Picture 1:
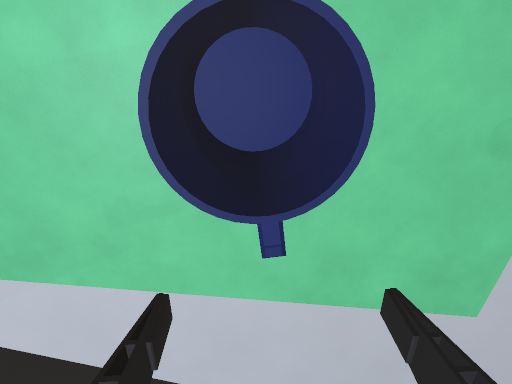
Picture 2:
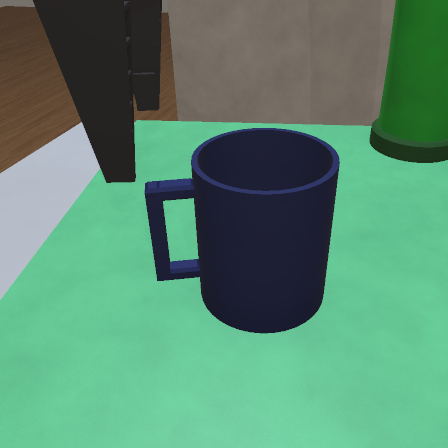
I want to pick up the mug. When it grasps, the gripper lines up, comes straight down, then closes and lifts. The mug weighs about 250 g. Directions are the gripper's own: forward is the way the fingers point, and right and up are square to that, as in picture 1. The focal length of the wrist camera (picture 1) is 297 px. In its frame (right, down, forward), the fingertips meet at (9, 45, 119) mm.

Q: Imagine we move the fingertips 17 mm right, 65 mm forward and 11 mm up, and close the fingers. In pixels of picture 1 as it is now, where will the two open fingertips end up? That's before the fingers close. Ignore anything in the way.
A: (224, 206) and (368, 204)

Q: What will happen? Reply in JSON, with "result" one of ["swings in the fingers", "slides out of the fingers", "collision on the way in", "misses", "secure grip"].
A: {"result": "secure grip"}
